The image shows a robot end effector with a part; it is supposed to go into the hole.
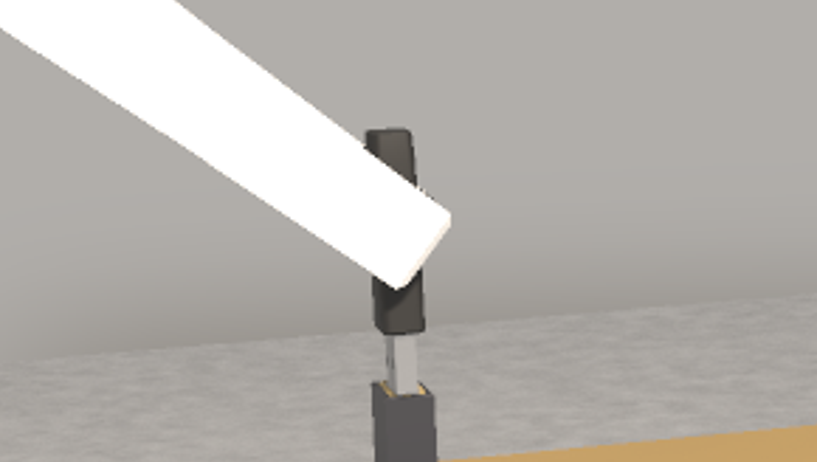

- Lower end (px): [403, 389]
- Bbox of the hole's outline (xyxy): [384, 380, 420, 395]
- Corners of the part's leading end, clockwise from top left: [387, 386], [409, 384], [419, 393], [396, 395]
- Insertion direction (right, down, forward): [0.04, 1.00, 0.06]
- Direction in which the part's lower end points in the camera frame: [0.06, 1.00, 0.02]
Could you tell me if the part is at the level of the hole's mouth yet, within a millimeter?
Yes
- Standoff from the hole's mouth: 0.4 mm
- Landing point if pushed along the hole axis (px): [403, 391]
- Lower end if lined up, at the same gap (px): [402, 386]
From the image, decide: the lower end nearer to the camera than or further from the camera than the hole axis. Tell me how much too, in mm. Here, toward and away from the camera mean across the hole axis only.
Can't tell exactly from this view: probably between 10.0 mm nearer and 2.0 mm further. A closer look or another angle would help.
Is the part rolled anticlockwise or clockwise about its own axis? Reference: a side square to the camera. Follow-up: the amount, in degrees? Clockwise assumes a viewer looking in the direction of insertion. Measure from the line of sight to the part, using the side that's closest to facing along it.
Anticlockwise, 9°
